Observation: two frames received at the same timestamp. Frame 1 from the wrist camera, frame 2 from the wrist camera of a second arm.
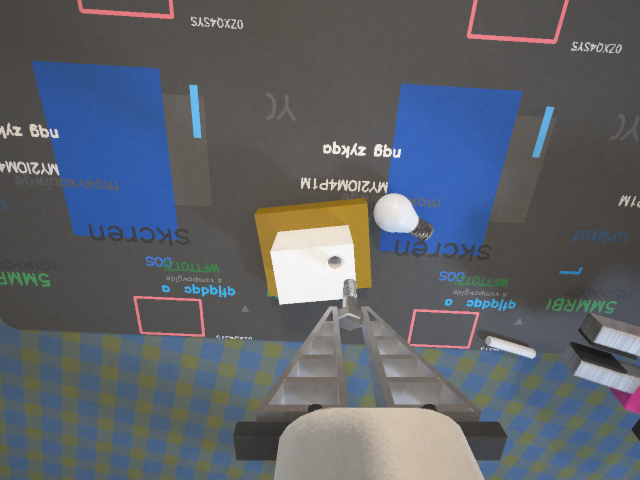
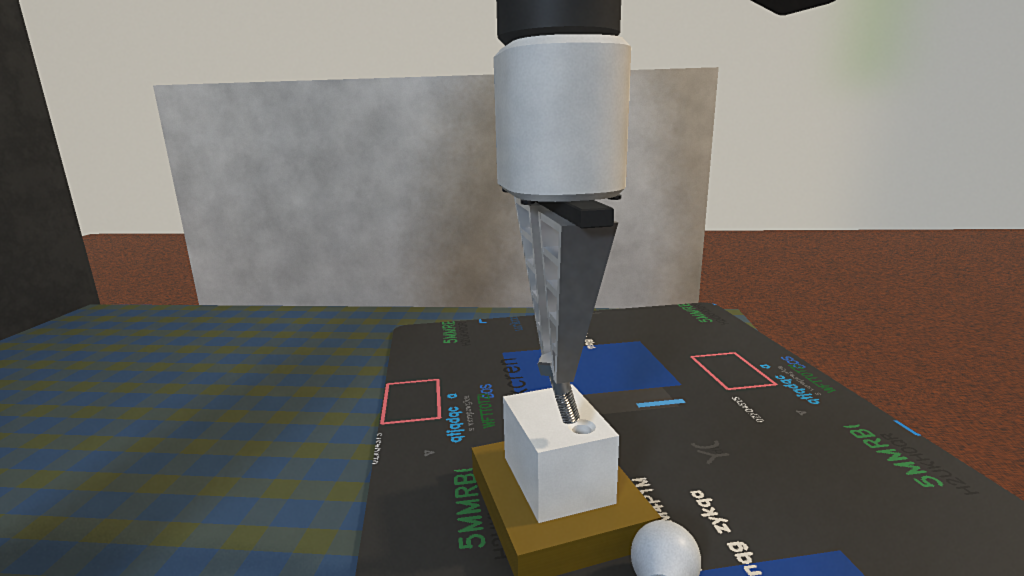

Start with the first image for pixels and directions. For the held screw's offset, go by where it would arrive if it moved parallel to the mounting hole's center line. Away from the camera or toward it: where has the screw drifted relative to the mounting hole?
Away from it

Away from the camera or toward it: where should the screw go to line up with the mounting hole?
Toward it

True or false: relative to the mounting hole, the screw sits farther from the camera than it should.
True

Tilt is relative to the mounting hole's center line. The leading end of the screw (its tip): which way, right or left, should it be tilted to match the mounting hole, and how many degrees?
Left, 7°

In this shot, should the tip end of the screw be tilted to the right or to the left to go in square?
It should be tilted to the left.

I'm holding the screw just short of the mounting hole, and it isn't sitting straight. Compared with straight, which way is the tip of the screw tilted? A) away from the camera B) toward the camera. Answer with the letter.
B

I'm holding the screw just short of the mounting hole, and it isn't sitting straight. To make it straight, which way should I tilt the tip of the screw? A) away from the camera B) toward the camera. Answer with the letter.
A

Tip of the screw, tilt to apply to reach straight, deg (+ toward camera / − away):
-14°

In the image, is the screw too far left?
No
